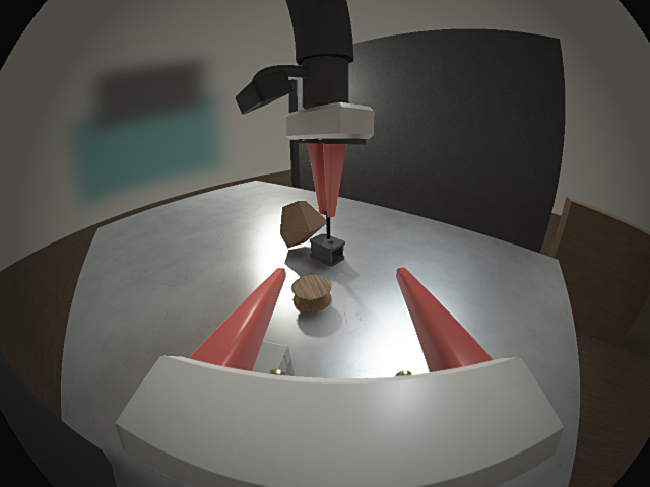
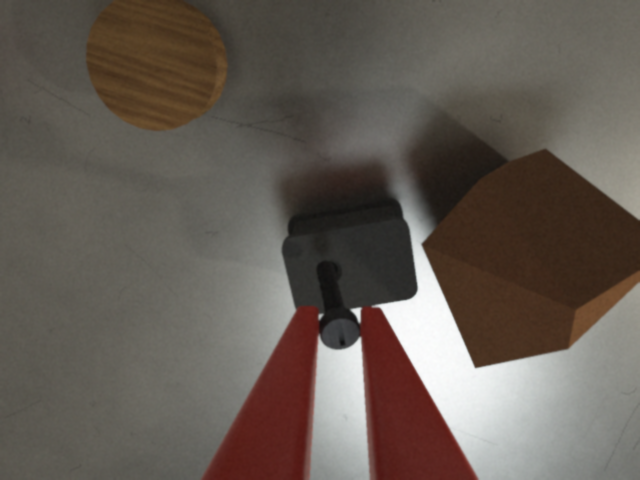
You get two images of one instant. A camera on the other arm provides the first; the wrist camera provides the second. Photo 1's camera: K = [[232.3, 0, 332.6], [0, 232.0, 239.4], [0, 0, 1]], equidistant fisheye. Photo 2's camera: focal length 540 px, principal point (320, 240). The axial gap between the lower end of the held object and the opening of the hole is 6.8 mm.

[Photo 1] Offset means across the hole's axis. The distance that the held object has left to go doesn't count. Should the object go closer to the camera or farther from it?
Farther

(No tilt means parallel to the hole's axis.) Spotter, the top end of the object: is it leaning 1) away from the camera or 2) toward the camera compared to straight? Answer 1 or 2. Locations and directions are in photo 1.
1

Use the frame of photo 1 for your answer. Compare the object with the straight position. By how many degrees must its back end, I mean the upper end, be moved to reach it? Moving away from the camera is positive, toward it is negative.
-10°

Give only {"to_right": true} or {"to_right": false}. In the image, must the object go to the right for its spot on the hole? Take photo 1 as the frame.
{"to_right": true}

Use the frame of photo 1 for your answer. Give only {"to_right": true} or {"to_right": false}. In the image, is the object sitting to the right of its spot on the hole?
{"to_right": false}
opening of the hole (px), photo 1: (330, 242)
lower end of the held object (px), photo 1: (328, 239)
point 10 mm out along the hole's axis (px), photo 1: (330, 235)
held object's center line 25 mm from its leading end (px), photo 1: (328, 220)
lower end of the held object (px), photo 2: (324, 267)
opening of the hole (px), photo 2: (328, 271)
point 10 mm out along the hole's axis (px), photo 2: (327, 283)
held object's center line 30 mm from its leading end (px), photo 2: (337, 320)
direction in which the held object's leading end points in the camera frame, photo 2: [-0.11, -0.45, 0.89]
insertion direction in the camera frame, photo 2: [0.03, -0.35, 0.94]
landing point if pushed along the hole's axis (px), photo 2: (325, 260)
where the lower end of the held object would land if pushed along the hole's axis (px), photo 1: (328, 243)

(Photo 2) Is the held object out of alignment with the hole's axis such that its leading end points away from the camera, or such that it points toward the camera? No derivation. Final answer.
toward
